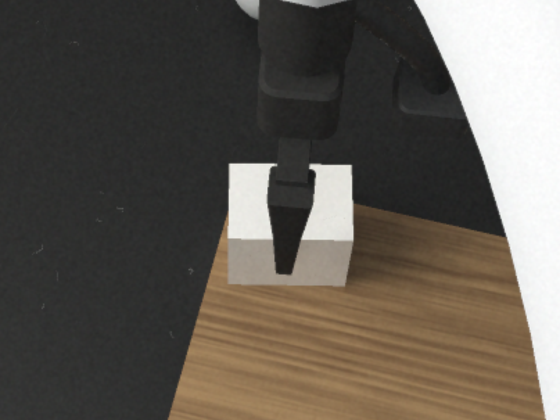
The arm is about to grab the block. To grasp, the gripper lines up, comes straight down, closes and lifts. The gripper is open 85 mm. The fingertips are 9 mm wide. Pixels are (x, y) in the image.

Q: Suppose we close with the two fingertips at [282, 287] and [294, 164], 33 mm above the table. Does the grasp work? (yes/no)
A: yes
